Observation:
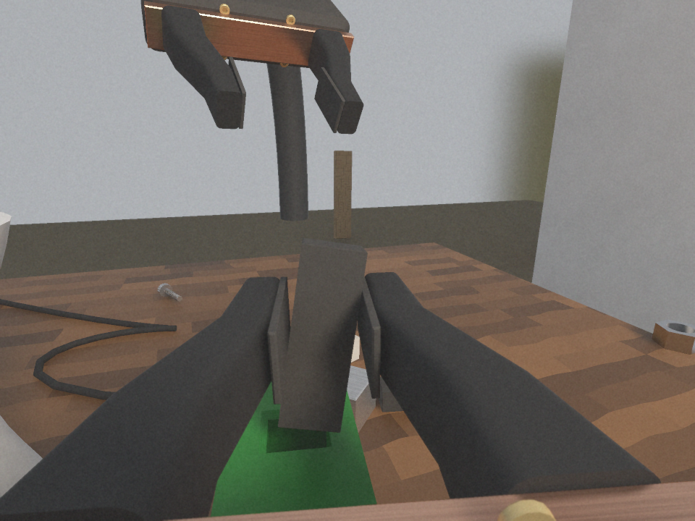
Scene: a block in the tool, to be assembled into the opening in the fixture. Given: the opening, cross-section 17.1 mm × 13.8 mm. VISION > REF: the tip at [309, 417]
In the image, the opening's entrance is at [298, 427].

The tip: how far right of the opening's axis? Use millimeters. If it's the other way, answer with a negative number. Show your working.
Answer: Tip at [309, 417], opening at [298, 427]
Gap along the axis ≈ 7.3 mm
Pushed straight in, it lands at [309, 441]
Its miss has a component of 11.3 px right
Scale that way ≈ 3.72 px/mm
Offset = 11.3 / 3.72 = 3.0 mm
So: 3.0
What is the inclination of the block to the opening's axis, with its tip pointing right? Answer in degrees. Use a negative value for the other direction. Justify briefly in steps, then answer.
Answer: Tip at [309, 417]
30 mm back along its center line: [325, 306]
If it were straight, that would be at [307, 310]
The difference has a component of 17.9 px right
At about 4.11 px/mm, that's 17.9 / 4.11 = 4.4 mm
Its upper end leans asin(4.4 / 30) = 8° that way, so its tip points left
So: -8
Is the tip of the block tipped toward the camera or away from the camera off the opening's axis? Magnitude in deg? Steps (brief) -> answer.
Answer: If it were straight, the block would be seen about 53° from end-on
It's seen about 61° from end-on
Its upper end leans 61 - 53 = 8° away from the camera, so its tip points toward the camera
So: 8° toward
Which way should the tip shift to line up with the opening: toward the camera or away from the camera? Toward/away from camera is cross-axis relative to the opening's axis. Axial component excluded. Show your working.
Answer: Tip at [309, 417], opening at [298, 427]
Gap along the axis ≈ 7.3 mm
Pushed straight in, it lands at [309, 441]
Its miss has a component of 14.7 px toward the camera
Scale that way ≈ 2.51 px/mm
Offset = 14.7 / 2.51 = 5.9 mm
So: Away
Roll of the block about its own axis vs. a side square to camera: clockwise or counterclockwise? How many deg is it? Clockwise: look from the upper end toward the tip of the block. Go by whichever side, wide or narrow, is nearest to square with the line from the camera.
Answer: 4° counterclockwise
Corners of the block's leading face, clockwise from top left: [281, 403], [337, 408], [340, 433], [277, 427]
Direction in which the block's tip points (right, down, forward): [-0.14, 0.98, 0.14]
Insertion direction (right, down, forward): [-0.01, 0.96, 0.28]
